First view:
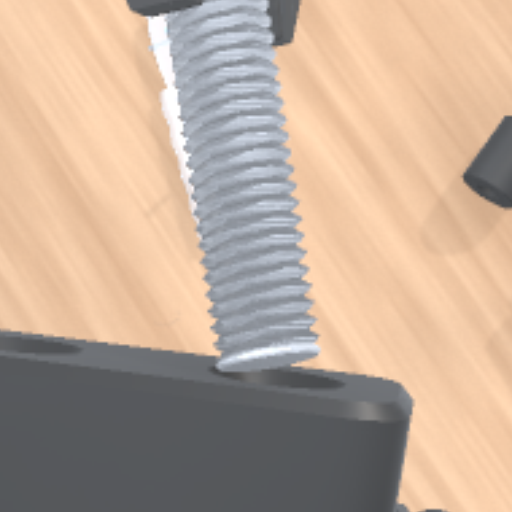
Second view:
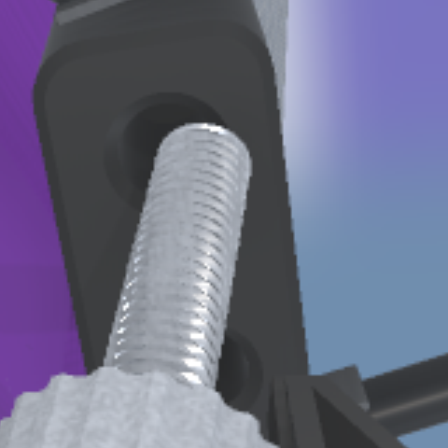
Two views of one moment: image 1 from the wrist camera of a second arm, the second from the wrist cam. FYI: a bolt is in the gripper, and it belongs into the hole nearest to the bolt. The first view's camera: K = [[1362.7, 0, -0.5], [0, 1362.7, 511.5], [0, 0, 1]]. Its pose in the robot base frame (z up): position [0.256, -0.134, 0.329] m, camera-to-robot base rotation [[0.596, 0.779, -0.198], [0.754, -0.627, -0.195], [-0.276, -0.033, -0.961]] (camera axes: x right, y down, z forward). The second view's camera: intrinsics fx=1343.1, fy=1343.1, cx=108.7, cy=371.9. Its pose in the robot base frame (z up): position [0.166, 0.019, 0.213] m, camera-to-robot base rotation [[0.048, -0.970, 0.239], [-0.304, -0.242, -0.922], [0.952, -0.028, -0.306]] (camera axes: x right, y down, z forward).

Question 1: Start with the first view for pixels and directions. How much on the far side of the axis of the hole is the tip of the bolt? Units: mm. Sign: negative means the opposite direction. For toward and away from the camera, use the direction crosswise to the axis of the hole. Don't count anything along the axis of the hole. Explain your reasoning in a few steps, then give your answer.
The first view: leading end at (269, 362), hole at (276, 377)
The second view: leading end at (204, 160), hole at (168, 156)
Let g be the gap along the axis, d the offset away from the first view's camera, and s the offset to the right in the first view
s ≈ -1.0 mm
In the first view it looks 1.5 mm out along the axis: 0.99 g + 0.12 d = 1.5
In the second view it looks 4.4 mm across the axis (right is positive): -0.98 d - 0.22 s = 4.4
Solving: g = 2.0 mm, d = -4.3 mm
Answer: -4.3
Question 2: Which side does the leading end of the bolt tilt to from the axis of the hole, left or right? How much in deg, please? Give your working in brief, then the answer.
Leading end at (269, 362)
30 mm back along its center line: (230, 103)
If it were straight, that would be at (307, 85)
The difference has a component of 76.1 px left
At about 9.15 px/mm, that's 76.1 / 9.15 = 8.3 mm
Its back end leans asin(8.3 / 30) = 16° that way, so its leading end points right
Answer: right, 16 degrees
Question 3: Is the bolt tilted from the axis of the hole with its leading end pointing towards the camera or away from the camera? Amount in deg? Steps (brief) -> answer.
If it were straight, the bolt would be seen about 84° from end-on
It's seen about 97° from end-on
Its back end leans 97 - 84 = 13° away from the camera, so its leading end points towards the camera
Answer: towards, 13 degrees
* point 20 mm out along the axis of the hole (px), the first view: (300, 200)
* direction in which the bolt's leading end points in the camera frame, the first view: [0.14, 0.99, -0.05]
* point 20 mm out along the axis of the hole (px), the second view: (170, 211)
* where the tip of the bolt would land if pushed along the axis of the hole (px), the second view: (203, 155)
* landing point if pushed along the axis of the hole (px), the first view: (266, 380)
